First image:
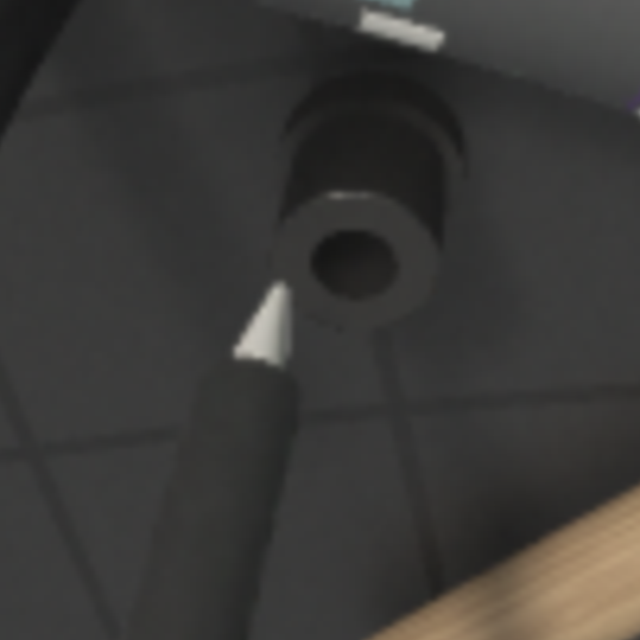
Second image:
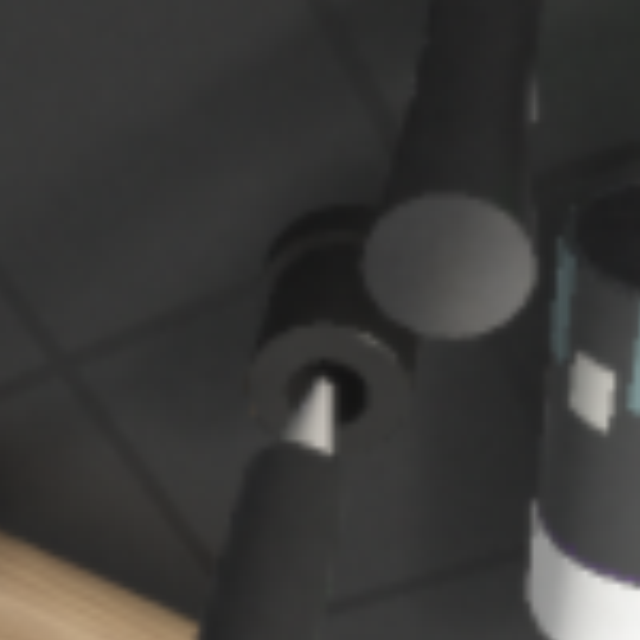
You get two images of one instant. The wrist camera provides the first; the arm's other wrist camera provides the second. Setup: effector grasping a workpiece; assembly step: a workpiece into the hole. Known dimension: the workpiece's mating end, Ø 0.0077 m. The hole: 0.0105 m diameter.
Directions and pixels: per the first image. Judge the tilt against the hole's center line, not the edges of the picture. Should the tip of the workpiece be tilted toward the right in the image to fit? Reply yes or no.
no
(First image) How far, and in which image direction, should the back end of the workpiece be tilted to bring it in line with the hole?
2° to the right
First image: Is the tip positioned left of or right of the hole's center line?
Left
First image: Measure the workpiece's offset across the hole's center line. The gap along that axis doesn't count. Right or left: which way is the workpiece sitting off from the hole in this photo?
left
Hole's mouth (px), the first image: (354, 264)
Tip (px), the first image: (280, 289)
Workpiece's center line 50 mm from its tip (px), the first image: (192, 610)
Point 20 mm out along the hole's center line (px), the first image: (337, 368)
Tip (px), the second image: (321, 385)
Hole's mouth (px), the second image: (327, 394)
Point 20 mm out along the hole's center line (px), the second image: (306, 495)
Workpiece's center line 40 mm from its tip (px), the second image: (264, 610)
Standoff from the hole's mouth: 9.3 mm
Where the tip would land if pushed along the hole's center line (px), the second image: (331, 340)
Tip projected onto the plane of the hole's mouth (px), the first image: (290, 243)
